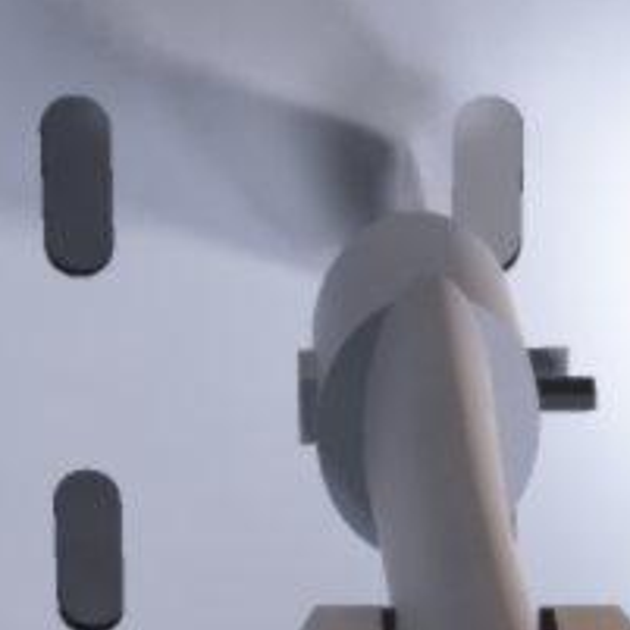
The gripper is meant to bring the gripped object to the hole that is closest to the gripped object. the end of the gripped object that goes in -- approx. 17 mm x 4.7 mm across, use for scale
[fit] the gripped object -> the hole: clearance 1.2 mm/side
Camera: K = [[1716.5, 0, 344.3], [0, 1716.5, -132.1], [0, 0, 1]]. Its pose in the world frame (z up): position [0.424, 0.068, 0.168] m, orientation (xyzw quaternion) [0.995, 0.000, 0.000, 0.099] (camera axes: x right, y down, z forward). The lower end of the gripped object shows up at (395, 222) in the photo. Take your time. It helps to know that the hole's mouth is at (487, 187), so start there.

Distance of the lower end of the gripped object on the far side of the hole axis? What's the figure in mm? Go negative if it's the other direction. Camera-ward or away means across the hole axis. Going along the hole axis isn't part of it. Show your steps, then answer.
Tip at (395, 222), hole at (487, 187)
Gap along the axis ≈ 0.8 mm
Pushed straight in, it lands at (395, 219)
Its miss has a component of 19.3 px away from the camera
Scale that way ≈ 9.41 px/mm
Offset = 19.3 / 9.41 = 2.1 mm
Answer: 2.1
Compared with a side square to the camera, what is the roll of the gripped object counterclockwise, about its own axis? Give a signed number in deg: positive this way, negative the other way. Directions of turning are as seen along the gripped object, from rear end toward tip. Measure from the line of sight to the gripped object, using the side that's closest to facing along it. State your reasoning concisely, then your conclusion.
Across its tip, its midline runs from (373, 223) to (417, 222)
Square to the camera, that would run from (373, 226) to (417, 219)
So it's rolled about 9° clockwise
Answer: -9
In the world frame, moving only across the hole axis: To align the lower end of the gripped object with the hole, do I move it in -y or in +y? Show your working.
Move right ≈ 9.6 mm, along [0.99, 0.14, 0.00]
Move away from the camera ≈ -2.1 mm, along [0.14, -0.99, 0.00]
y: 9.6 × 0.14 + -2.1 × -0.99 = 3.4 mm
Answer: +y
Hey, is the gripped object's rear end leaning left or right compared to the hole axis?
Right
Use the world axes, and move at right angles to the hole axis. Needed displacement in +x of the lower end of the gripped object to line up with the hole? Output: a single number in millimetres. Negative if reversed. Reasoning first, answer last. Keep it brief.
Move right ≈ 9.6 mm, along [0.99, 0.14, 0.00]
Move away from the camera ≈ -2.1 mm, along [0.14, -0.99, 0.00]
x: 9.6 × 0.99 + -2.1 × 0.14 = 9.2 mm
Answer: 9.2
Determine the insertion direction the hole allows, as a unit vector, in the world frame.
[0.00, 0.00, -1.00]
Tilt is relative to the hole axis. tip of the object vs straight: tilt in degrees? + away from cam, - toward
-4°
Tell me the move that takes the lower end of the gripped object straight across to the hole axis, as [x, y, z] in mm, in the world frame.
[9.2, 3.4, 0.0]
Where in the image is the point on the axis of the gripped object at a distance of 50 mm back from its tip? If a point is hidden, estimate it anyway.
(446, 547)
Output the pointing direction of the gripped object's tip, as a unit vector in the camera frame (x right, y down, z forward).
[-0.05, -0.27, 0.96]
